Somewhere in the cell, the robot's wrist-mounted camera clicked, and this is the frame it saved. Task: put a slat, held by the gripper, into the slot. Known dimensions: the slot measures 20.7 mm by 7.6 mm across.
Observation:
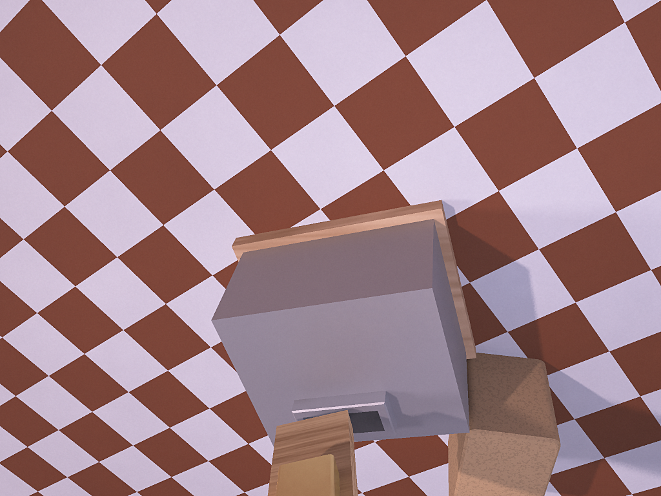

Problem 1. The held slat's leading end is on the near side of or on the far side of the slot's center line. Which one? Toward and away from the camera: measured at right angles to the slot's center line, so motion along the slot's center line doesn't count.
Near side
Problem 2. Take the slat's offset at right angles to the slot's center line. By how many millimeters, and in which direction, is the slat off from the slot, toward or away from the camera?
1.3 mm toward the camera
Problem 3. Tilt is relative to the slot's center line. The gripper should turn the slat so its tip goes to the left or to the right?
So the tip goes to the right.
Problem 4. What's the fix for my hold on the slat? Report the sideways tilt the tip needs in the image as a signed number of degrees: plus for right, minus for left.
6°
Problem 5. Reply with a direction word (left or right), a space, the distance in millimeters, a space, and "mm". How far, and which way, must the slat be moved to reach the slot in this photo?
right 7.2 mm
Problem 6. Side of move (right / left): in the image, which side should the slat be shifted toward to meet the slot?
Right
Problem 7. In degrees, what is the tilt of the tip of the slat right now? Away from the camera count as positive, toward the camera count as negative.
+18°
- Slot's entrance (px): [343, 424]
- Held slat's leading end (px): [314, 427]
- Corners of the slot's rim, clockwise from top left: [302, 417], [377, 410], [384, 430], [311, 437]
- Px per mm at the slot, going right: 3.8
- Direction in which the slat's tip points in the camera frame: [-0.01, -0.29, 0.96]
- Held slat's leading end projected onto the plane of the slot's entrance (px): [317, 415]
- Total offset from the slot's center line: 0.74 cm
